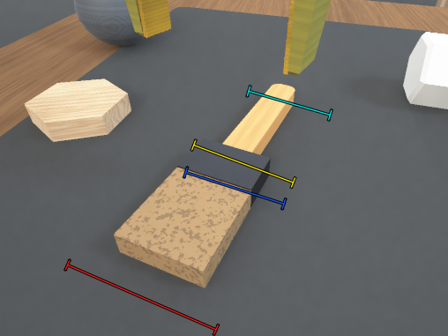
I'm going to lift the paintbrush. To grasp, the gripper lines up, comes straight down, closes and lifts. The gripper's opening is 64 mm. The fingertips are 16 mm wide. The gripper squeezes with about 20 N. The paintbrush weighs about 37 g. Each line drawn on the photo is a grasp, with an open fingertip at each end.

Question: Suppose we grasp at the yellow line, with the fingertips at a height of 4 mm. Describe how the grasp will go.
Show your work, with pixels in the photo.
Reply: Open fingertips: (193, 145) and (293, 182)
Way in: clear.
The fingers overlap it by 9 mm from their tips.
Width at the pads: 40 mm
Once gripped, the pads press on it head-on.
Weight: about 37 g
Center of mass: (232, 161), 3 mm horizontally from the middle of where it's gripped
The pads can hold that.
Answer: It's held firmly, and lifts cleanly.
